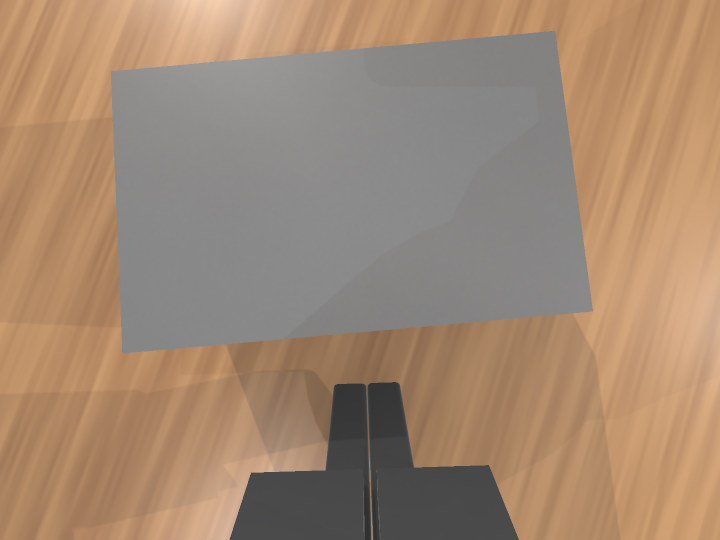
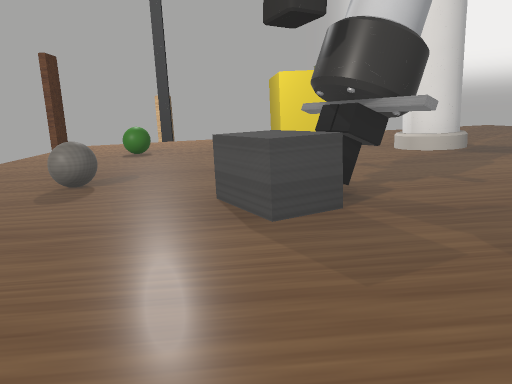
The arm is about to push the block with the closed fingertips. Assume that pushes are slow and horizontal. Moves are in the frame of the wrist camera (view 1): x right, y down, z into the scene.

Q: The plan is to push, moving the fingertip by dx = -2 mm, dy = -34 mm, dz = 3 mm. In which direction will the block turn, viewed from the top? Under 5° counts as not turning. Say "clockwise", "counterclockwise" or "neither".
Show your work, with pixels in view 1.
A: The push goes from [367, 413] to [358, 274].
In view 1, it goes mostly up.
The center of mass is at [349, 216]. Projected to the push's height, it's at [351, 227].
The push's line passes through the center of mass.
Pushing up, through the center of mass, slides it with almost no turn.
Answer: neither

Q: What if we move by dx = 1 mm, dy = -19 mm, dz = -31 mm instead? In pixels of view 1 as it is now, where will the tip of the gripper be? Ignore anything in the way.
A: [379, 367]
